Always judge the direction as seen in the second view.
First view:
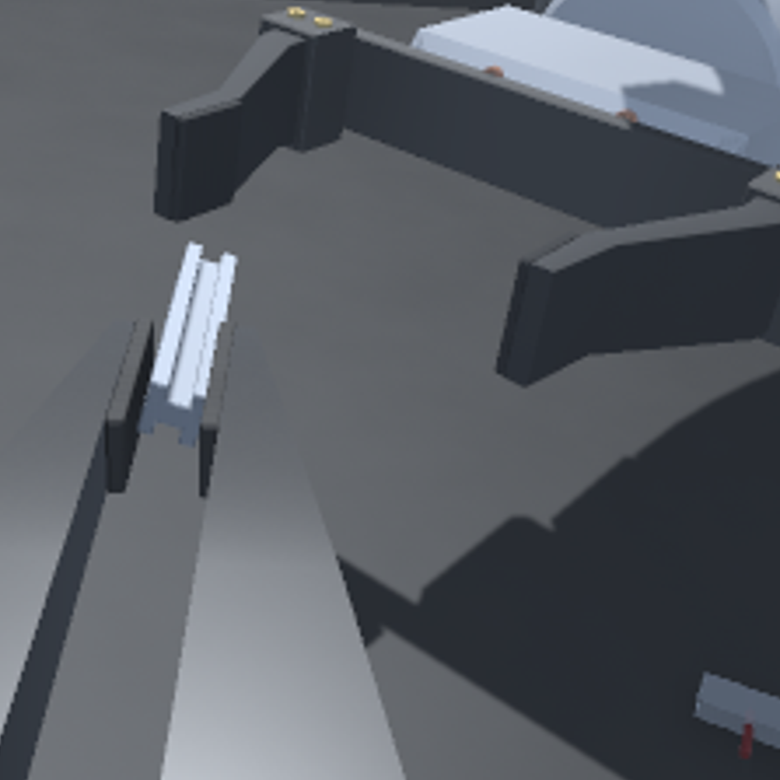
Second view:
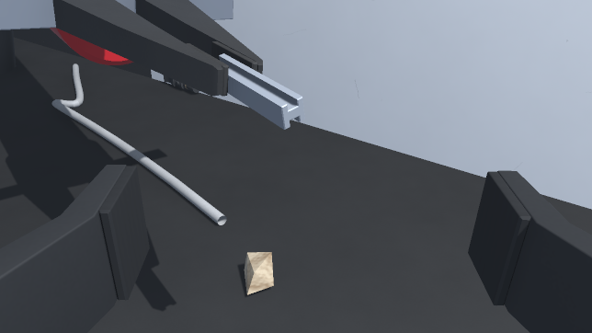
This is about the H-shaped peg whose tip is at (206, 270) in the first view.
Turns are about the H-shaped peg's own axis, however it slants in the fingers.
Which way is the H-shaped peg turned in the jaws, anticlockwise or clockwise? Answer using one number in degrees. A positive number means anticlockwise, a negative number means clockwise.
15
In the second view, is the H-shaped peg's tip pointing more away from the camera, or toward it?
toward
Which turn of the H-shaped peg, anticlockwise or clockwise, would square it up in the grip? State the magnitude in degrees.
clockwise, 15°
